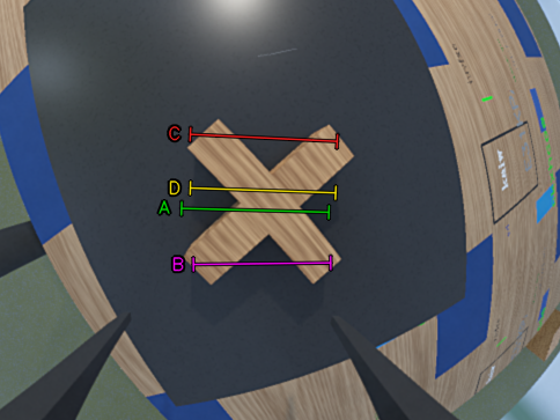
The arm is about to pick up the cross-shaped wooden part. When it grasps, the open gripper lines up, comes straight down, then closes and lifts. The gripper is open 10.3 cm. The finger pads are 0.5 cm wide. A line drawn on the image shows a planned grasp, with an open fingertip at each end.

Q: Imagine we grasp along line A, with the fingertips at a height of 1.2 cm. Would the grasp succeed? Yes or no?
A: Yes
